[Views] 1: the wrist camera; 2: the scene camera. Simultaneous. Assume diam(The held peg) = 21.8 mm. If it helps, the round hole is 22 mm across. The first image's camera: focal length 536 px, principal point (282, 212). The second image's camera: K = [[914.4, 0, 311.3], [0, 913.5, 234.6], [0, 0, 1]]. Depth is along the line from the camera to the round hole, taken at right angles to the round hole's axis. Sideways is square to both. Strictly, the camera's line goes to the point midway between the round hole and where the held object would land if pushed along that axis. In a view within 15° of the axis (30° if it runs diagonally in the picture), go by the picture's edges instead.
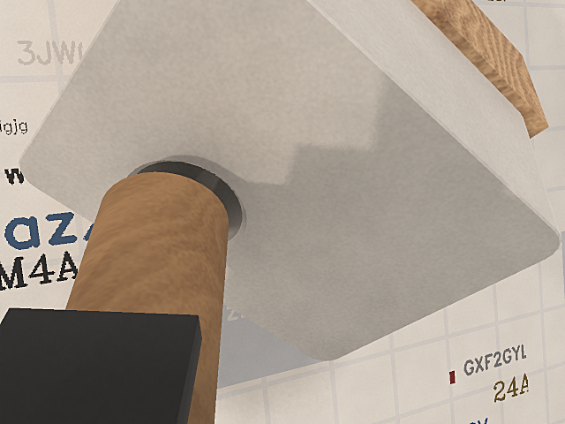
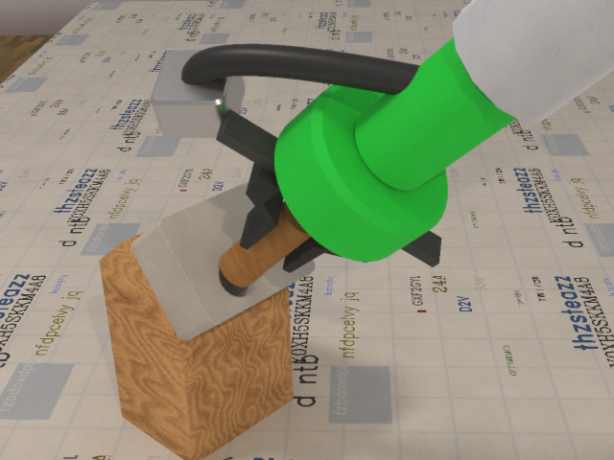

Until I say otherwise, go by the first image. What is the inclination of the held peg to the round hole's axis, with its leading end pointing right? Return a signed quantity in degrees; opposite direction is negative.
-9

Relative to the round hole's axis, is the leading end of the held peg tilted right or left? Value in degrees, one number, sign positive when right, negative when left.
-9

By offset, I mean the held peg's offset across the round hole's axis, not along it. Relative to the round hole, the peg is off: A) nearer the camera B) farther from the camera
A

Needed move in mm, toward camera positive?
-4.6 mm
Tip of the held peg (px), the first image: (165, 221)
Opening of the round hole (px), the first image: (183, 211)
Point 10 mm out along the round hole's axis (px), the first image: (167, 250)
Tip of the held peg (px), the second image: (237, 268)
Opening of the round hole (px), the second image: (238, 276)
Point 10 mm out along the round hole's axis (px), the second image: (247, 271)
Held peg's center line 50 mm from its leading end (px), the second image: (291, 224)
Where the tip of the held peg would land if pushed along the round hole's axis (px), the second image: (229, 273)
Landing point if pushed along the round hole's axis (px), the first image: (179, 190)
